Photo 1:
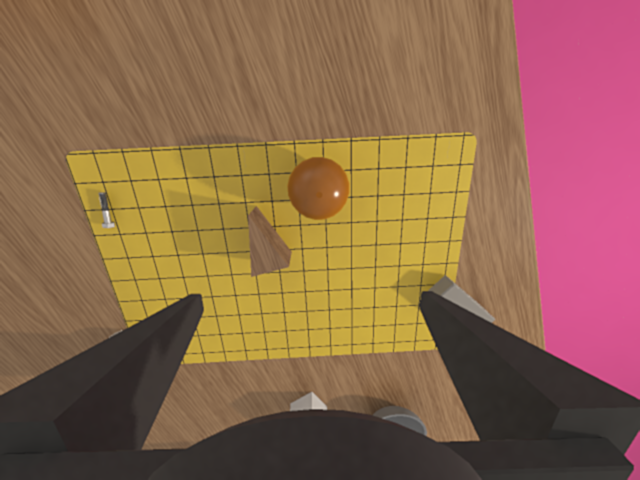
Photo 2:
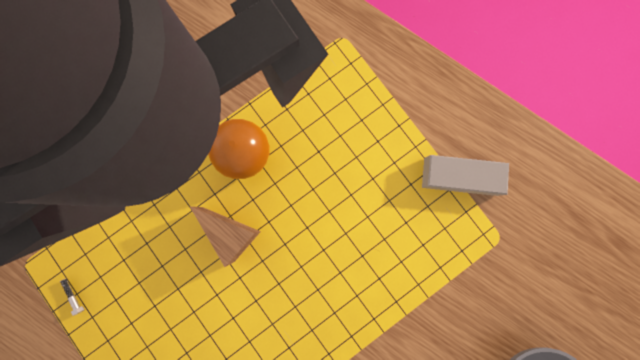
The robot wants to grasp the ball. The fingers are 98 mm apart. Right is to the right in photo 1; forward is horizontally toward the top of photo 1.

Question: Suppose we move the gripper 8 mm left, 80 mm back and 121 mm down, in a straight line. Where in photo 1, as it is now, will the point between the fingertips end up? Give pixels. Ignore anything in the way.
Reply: (305, 300)

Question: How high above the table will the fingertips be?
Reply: 42 mm

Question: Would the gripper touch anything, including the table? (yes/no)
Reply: no
